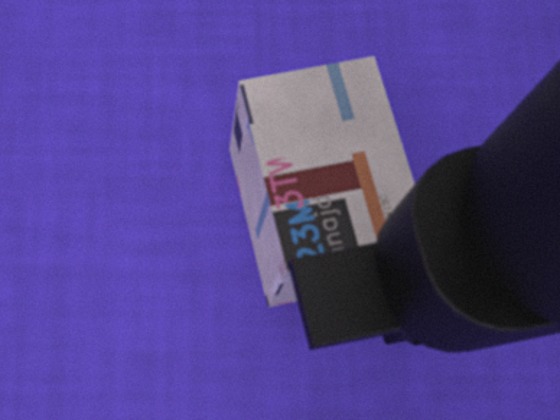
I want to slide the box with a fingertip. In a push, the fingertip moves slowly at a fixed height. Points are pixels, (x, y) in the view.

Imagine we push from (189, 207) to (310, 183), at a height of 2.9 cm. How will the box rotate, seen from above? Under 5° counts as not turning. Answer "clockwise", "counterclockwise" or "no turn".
no turn
